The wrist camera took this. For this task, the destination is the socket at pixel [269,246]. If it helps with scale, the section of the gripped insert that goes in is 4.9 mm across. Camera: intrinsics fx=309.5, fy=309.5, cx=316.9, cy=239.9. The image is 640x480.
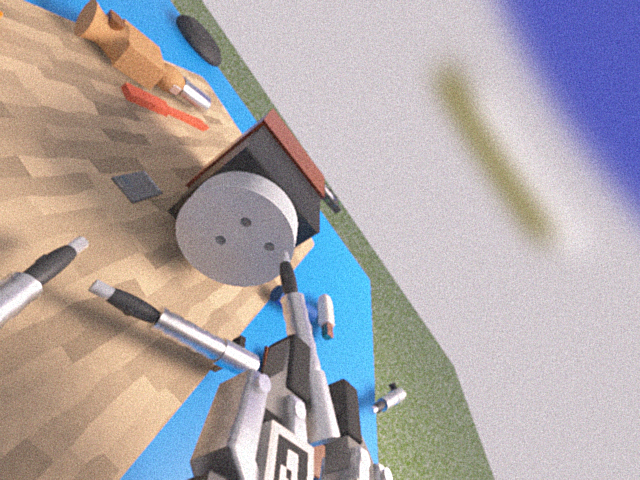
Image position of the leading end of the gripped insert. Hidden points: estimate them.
(282, 253)

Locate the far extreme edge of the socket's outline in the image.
(268, 251)

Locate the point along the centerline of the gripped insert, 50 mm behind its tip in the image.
(304, 354)

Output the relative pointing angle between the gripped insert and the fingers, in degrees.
23°

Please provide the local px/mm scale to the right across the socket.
2.0

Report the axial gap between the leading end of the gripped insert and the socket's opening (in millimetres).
6.1 mm

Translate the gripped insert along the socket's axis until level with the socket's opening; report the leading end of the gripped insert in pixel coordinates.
(284, 246)

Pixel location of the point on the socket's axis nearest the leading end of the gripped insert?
(267, 253)

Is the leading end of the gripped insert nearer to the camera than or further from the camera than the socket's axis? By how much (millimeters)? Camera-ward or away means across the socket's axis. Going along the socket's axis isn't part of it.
Nearer, 1.9 mm

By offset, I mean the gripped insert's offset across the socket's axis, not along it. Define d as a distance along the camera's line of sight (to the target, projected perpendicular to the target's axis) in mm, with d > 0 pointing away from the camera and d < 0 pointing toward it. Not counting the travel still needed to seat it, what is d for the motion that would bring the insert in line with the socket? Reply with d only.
1.9

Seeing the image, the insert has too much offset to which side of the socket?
The right

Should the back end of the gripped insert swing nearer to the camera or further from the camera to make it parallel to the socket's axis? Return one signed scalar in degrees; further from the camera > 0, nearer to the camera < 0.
-14

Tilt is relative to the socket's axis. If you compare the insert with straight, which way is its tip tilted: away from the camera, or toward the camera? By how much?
Toward the camera, 14 degrees

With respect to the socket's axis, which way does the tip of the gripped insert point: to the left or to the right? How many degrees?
Left, 18°

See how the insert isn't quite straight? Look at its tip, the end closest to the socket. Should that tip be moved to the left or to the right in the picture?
Right

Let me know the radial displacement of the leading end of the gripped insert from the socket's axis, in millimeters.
7.4 mm
